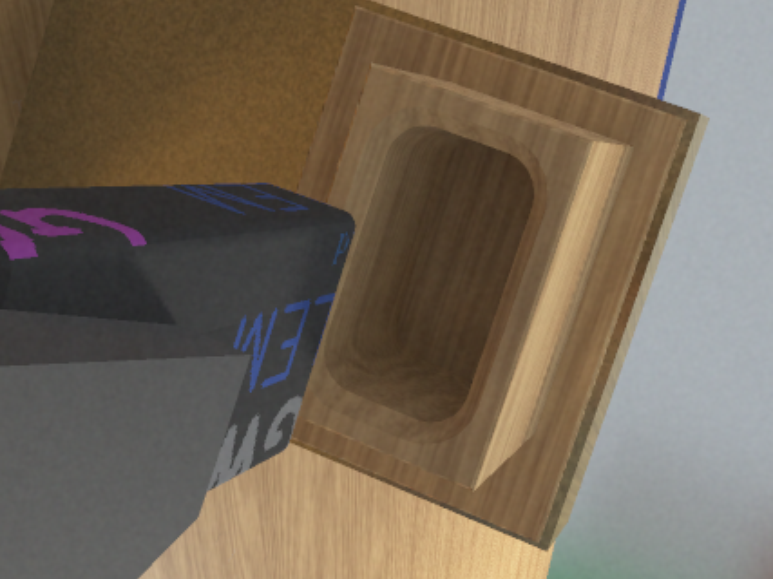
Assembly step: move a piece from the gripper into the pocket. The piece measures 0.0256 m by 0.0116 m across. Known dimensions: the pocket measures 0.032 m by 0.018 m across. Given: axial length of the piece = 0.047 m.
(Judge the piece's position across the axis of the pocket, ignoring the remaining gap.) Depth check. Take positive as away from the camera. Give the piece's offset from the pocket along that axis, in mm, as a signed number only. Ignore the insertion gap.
+10.9
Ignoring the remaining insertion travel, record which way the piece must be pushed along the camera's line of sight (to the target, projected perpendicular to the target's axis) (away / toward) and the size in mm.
Toward, 10.9 mm
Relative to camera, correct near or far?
Near
